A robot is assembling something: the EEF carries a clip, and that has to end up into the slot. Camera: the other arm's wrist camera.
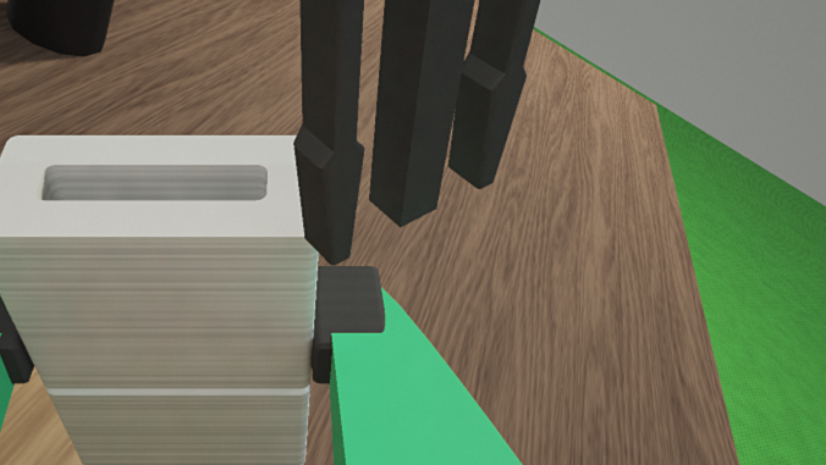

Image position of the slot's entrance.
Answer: (153, 182)

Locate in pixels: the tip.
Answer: (401, 208)

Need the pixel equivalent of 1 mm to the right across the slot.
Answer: 9.6

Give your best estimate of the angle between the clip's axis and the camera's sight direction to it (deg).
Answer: 48

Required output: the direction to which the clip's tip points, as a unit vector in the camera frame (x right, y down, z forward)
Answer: [0.04, 0.64, 0.77]

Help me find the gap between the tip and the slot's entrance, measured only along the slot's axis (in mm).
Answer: 0.5

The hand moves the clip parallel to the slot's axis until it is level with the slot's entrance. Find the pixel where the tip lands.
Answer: (401, 212)

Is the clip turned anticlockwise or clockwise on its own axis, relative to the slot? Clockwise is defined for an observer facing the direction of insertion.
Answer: anticlockwise

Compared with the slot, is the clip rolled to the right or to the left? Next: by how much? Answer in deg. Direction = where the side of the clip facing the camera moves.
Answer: 33° right

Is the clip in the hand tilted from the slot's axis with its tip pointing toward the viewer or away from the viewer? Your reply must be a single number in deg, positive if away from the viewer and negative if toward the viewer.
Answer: 0

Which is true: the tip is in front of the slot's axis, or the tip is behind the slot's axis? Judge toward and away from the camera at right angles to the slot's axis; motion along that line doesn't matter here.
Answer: in front

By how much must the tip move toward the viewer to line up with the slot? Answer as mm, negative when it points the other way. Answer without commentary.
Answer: -4.9

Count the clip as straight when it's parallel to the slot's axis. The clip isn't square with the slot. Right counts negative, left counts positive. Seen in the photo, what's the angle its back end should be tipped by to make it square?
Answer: -2°

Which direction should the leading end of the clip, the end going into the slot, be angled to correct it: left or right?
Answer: left

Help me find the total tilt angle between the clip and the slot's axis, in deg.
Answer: 2
